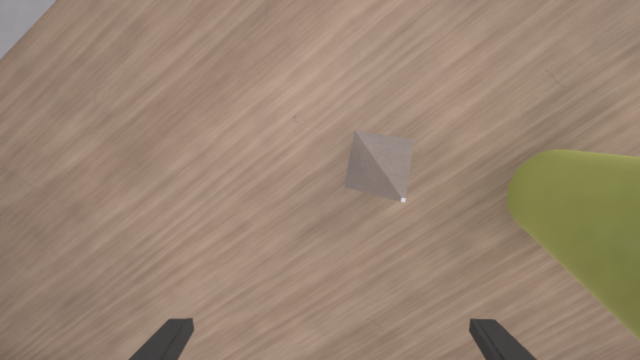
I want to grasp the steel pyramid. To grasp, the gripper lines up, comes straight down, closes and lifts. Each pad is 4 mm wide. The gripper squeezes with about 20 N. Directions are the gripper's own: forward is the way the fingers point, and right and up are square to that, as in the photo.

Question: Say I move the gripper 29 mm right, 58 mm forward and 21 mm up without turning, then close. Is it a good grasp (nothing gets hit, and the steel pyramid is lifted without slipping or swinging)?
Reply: Yes

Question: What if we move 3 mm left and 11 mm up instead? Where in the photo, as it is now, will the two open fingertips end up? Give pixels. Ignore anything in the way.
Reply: (176, 289) and (460, 288)

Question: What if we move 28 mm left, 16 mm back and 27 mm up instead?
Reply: (16, 266) and (376, 265)

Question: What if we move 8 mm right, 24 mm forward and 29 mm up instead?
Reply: (238, 198) and (472, 196)

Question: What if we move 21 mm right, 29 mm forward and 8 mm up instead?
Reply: (281, 248) and (497, 247)
